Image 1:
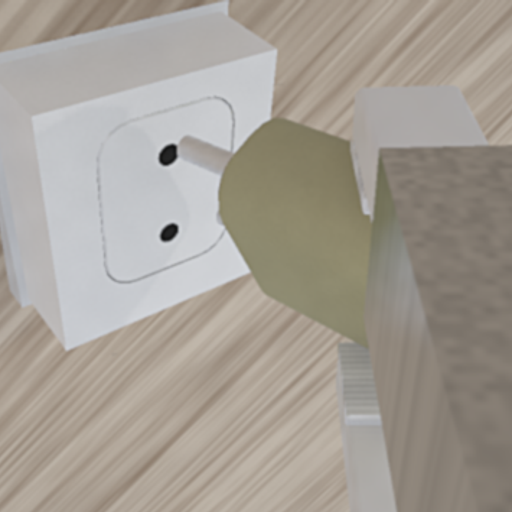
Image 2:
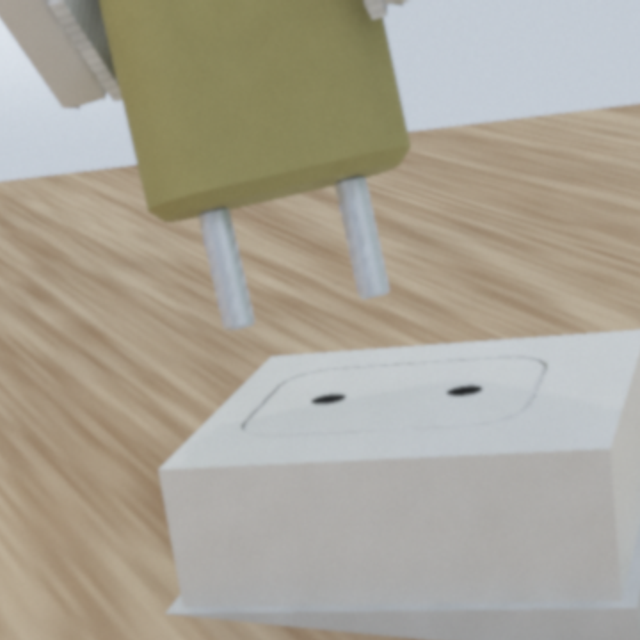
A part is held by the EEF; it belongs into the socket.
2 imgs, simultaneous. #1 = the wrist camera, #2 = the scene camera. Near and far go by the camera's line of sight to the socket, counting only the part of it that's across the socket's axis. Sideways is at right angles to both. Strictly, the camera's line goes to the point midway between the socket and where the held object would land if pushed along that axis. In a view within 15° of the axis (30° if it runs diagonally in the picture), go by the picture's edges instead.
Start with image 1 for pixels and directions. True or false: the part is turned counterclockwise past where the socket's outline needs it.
True

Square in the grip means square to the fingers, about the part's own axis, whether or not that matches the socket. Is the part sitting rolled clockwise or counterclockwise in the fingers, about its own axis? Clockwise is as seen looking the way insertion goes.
Counterclockwise

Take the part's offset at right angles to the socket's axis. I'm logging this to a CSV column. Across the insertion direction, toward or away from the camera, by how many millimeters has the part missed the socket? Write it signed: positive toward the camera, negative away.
8.4

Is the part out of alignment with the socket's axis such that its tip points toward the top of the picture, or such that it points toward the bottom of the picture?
Down

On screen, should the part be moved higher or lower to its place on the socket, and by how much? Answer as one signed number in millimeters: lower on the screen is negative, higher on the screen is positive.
-6.6 mm

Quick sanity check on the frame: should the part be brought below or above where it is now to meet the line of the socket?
Below

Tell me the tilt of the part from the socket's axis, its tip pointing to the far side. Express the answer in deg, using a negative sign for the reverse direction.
0

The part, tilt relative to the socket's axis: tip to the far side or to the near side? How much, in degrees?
0°

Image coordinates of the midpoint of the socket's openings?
(169, 195)

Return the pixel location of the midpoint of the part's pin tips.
(204, 181)

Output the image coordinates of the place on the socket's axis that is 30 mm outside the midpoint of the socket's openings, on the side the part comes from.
(256, 279)

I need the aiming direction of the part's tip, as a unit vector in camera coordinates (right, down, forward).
[-0.72, -0.43, 0.54]

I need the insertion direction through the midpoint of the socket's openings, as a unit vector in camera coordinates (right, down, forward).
[-0.58, -0.62, 0.54]

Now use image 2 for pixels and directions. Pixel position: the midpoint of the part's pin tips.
(307, 312)

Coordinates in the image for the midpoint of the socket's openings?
(395, 395)

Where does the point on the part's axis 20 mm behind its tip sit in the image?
(275, 166)

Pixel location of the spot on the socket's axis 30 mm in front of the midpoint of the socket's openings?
(368, 174)

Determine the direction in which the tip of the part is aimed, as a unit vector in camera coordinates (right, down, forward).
[0.23, 0.97, 0.11]

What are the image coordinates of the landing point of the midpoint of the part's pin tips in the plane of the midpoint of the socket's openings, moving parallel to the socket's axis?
(320, 399)

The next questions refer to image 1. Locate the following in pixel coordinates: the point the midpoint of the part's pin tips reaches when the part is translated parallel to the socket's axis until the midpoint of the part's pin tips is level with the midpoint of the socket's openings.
(168, 149)
